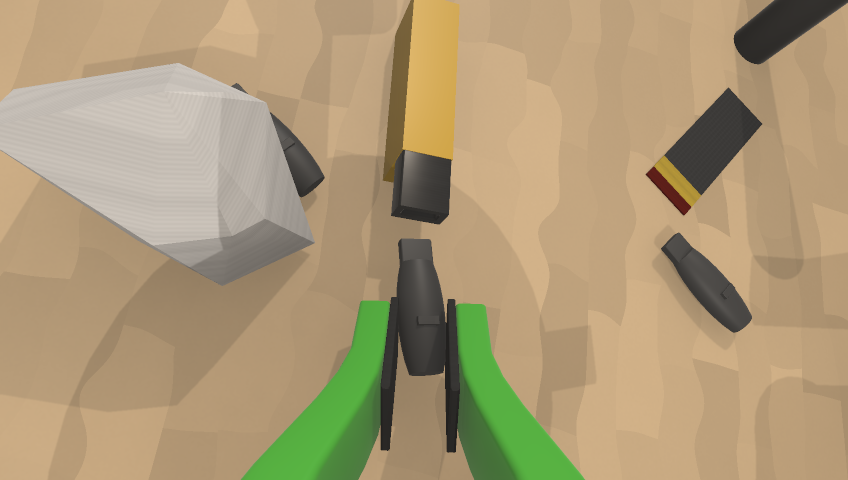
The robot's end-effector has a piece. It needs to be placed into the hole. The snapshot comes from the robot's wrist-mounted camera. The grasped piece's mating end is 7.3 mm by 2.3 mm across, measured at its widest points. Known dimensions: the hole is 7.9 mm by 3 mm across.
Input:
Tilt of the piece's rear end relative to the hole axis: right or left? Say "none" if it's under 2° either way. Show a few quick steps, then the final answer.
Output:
Leading end at [414, 240]
20 mm back along its center line: [422, 328]
If it were straight, that would be at [408, 328]
The difference has a component of 13.5 px right
At about 4.71 px/mm, that's 13.5 / 4.71 = 2.9 mm
Its rear end leans asin(2.9 / 20) = 8° that way, so its leading end points left
Final answer: Right

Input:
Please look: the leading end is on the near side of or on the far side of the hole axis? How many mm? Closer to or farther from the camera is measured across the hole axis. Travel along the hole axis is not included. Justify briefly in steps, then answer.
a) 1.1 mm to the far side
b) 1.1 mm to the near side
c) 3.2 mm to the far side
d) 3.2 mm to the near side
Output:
Leading end at [414, 240], hole at [419, 215]
Gap along the axis ≈ 4.9 mm
Pushed straight in, it lands at [415, 220]
Its miss has a component of 5.6 px to the far side
Scale that way ≈ 1.75 px/mm
Offset = 5.6 / 1.75 = 3.2 mm
Final answer: c

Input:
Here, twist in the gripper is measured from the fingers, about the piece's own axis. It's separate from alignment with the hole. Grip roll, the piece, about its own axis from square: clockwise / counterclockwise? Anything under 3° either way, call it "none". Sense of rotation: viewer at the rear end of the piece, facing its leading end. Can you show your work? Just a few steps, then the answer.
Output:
Across its leading end, its midline runs from [398, 240] to [429, 241]
Square in the fingers, that would run from [398, 241] to [430, 239]
So it's rolled about 18° clockwise
Final answer: Clockwise
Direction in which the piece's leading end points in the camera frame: [-0.09, -0.94, 0.34]
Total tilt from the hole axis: 8°
